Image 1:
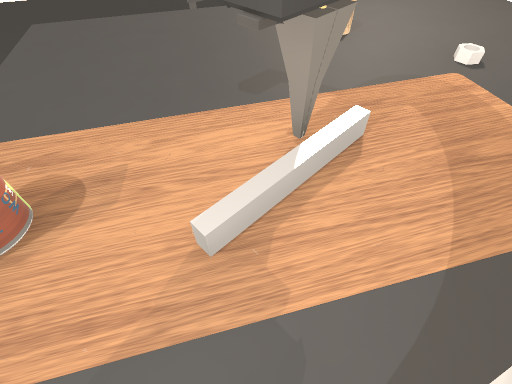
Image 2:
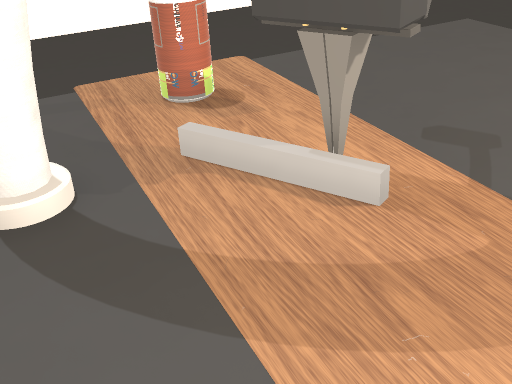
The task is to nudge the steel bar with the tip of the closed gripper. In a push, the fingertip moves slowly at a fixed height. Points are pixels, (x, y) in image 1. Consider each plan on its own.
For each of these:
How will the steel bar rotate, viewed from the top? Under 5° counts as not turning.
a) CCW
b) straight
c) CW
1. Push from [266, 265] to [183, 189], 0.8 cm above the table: c
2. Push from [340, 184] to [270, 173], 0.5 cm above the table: b
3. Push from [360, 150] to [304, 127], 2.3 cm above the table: a
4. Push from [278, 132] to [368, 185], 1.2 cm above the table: c
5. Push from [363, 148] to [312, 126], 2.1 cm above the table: a
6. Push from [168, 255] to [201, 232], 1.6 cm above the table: b
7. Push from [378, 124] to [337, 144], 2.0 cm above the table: b
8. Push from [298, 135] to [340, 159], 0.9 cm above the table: c
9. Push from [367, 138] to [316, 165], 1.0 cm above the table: b
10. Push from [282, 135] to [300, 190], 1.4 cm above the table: b
